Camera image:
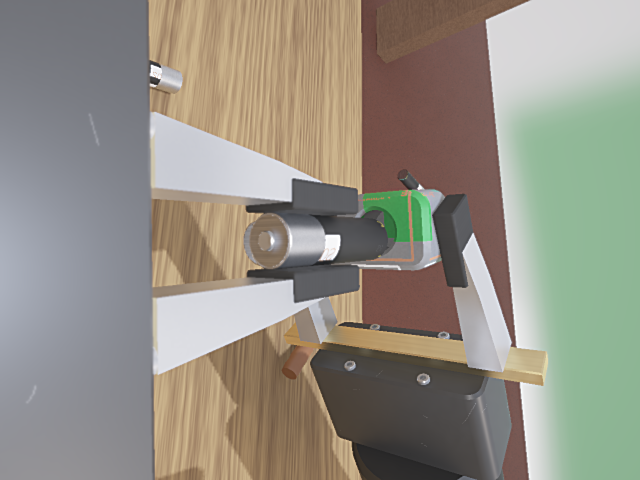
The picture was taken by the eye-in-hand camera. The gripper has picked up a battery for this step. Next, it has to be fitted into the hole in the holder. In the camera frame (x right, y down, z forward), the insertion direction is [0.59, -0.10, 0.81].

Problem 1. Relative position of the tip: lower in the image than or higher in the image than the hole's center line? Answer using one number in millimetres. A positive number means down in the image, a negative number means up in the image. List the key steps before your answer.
Tip at [369, 239], hole at [373, 231]
Gap along the axis ≈ 2.9 mm
Pushed straight in, it lands at [373, 238]
Its miss has a component of 6.7 px down in the image
Scale that way ≈ 2.9 px/mm
Offset = 6.7 / 2.9 = 2.3 mm
So: +2.3

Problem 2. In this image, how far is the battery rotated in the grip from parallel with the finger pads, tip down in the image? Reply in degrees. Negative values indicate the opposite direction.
0

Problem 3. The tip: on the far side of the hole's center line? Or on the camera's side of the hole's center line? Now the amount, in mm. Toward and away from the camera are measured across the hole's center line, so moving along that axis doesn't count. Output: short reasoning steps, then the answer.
Tip at [369, 239], hole at [373, 231]
Gap along the axis ≈ 2.9 mm
Pushed straight in, it lands at [373, 238]
Its miss has a component of 1.3 px away from the camera
Scale that way ≈ 2.56 px/mm
Offset = 1.3 / 2.56 = 0.5 mm
So: 0.5 mm to the far side

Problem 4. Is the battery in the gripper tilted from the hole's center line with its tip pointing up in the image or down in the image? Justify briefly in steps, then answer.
Tip at [369, 239]
50 mm back along its center line: [268, 240]
If it were straight, that would be at [271, 260]
The difference has a component of 19.3 px up in the image
At about 4.05 px/mm, that's 19.3 / 4.05 = 4.8 mm
Its tail end leans asin(4.8 / 50) = 6° that way, so its tip points down in the image
So: down
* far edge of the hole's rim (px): [355, 235]
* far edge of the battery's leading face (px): [352, 242]
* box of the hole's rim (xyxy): [355, 210, 393, 252]
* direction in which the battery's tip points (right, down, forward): [0.60, 0.00, 0.80]
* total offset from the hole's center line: 2.4 mm
